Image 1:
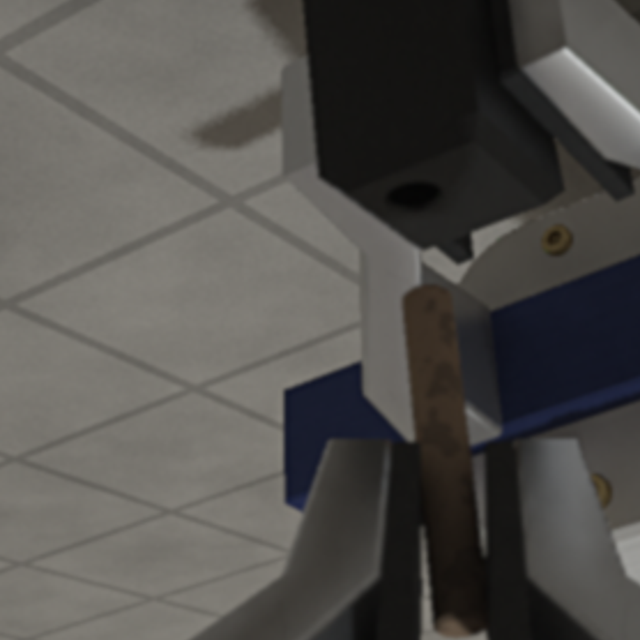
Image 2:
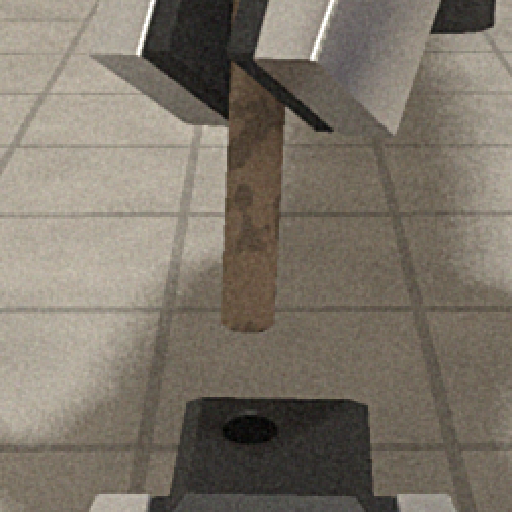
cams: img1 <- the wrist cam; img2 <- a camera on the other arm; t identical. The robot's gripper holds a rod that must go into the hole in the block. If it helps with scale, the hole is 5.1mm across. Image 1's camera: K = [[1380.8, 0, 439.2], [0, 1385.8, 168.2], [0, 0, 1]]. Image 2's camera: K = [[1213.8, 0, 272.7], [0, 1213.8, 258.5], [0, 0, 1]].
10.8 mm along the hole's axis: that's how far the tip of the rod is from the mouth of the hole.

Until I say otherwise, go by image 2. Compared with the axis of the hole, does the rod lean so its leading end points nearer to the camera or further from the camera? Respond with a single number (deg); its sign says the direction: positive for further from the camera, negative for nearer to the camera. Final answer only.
-7

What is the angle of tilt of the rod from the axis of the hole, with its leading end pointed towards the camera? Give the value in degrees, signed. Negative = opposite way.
+7

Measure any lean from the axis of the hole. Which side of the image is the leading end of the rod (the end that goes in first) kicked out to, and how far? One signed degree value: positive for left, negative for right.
3°

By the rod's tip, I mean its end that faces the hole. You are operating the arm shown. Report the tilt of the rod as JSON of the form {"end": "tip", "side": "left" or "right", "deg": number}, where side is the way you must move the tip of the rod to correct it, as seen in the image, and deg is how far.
{"end": "tip", "side": "right", "deg": 3}
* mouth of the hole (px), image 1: [414, 197]
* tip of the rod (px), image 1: [426, 296]
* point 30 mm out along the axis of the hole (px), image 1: [452, 494]
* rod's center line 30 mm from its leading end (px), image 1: [460, 605]
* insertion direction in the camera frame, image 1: [-0.12, -0.85, 0.52]
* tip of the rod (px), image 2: [247, 324]
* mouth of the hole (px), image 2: [249, 426]
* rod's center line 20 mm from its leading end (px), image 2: [257, 101]
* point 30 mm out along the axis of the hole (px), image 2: [245, 117]
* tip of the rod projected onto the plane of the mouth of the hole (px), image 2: [248, 426]
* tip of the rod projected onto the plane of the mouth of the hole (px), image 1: [413, 197]
